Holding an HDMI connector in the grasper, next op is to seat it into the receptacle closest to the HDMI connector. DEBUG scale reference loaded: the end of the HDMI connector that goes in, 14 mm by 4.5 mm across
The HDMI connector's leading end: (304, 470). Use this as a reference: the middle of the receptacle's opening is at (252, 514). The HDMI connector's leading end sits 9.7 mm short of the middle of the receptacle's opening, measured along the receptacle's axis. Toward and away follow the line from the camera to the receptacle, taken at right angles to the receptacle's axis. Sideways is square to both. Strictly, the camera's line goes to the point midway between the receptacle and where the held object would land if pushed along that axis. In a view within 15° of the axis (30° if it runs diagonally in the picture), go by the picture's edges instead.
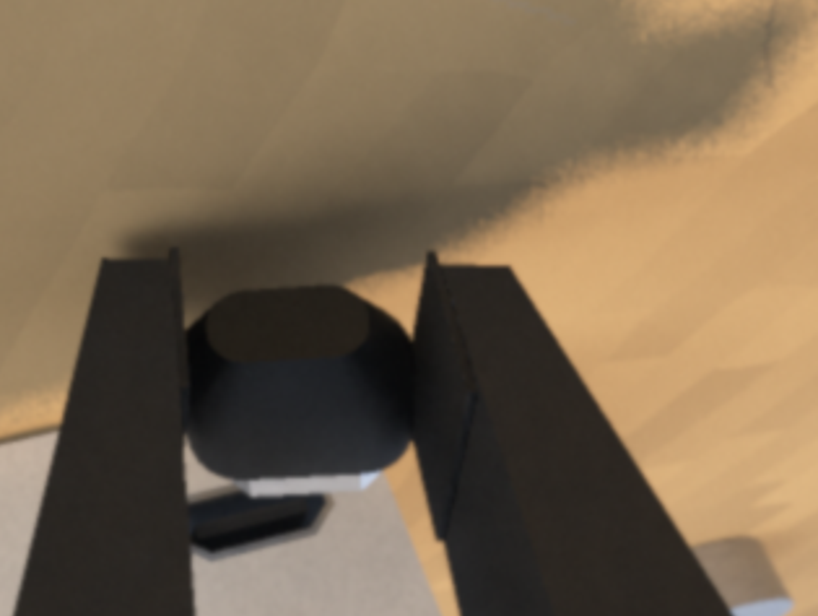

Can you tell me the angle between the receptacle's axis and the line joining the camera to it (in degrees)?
21 degrees
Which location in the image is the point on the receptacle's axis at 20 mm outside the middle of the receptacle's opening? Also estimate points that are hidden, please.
(279, 431)
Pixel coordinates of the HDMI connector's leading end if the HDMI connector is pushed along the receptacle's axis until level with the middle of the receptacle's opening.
(289, 509)
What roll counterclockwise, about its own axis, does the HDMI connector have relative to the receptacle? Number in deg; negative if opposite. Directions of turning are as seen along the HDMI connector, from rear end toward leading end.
-15
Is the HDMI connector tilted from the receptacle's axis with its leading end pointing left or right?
right
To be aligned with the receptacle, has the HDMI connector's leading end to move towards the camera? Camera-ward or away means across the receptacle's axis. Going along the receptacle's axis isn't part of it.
yes
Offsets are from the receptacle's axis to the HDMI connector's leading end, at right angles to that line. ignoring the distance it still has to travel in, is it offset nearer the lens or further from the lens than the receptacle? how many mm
further from the lens, 2.0 mm
